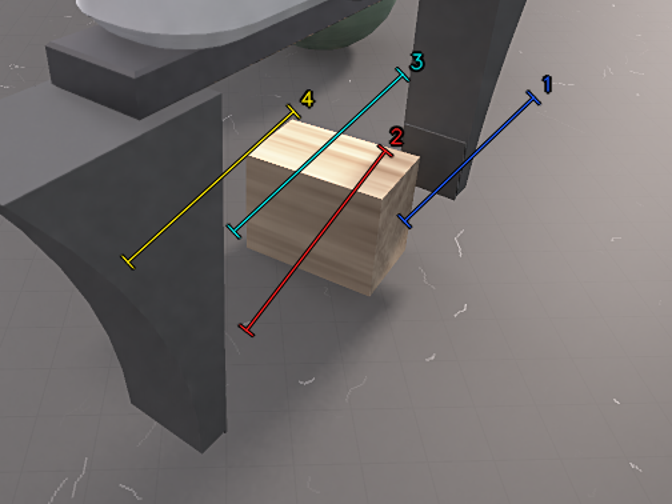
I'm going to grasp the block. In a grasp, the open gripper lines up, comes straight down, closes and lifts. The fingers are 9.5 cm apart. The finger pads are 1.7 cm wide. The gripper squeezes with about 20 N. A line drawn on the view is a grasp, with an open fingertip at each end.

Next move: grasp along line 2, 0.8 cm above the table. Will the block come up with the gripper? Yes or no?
Yes
